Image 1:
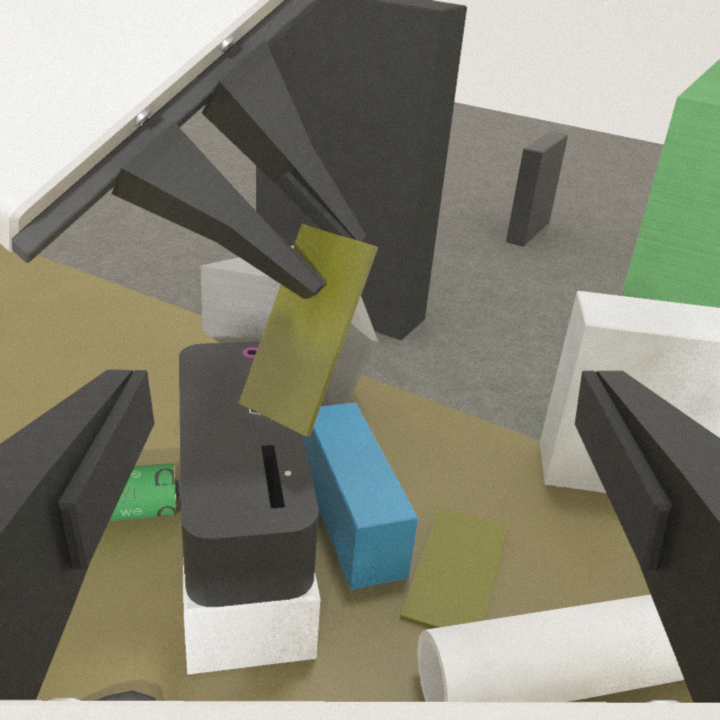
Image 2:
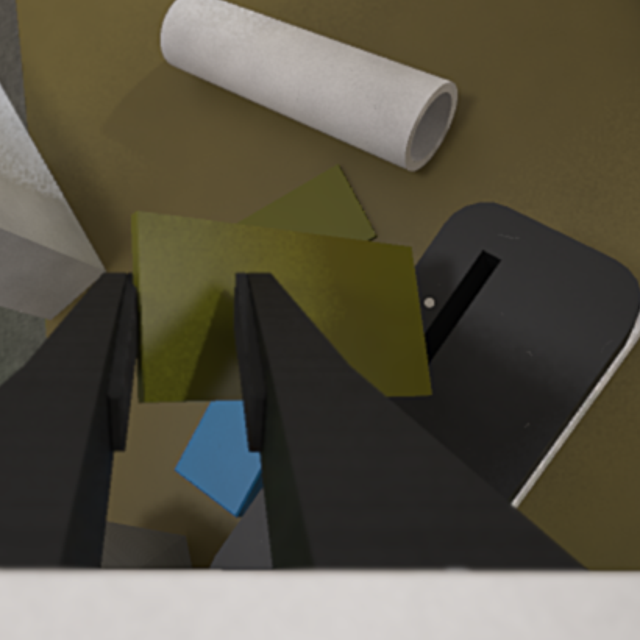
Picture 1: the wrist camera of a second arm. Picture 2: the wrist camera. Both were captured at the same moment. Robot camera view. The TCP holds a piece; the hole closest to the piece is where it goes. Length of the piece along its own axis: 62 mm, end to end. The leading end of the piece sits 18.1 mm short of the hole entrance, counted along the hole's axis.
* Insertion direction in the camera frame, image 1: [-0.08, 0.85, 0.52]
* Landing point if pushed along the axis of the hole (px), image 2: (434, 334)
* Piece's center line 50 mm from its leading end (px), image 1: (326, 270)
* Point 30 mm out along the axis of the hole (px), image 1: (274, 398)
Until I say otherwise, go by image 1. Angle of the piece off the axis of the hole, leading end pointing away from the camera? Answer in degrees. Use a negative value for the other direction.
-26
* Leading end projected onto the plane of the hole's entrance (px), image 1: (272, 464)
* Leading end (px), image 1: (273, 419)
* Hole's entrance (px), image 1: (272, 475)
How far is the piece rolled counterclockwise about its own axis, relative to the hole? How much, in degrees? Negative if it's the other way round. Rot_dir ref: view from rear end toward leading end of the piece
39
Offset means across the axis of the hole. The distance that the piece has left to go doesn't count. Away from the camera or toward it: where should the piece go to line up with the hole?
Toward it
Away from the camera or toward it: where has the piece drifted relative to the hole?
Away from it
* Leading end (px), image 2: (417, 319)
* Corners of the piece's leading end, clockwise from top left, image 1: (238, 403), (242, 403), (309, 437), (305, 436)
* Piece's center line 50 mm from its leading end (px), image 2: (201, 308)
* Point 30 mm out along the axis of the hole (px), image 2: (424, 285)
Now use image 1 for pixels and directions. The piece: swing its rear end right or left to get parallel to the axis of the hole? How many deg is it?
Left, 18°
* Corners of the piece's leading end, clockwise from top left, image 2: (403, 249), (412, 246), (432, 394), (423, 395)
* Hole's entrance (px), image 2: (450, 315)
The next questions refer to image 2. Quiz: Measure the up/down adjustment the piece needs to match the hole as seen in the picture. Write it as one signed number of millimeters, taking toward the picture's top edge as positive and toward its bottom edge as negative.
+3.9 mm
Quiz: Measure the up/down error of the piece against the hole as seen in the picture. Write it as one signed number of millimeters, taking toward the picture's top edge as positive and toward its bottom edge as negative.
-3.9 mm
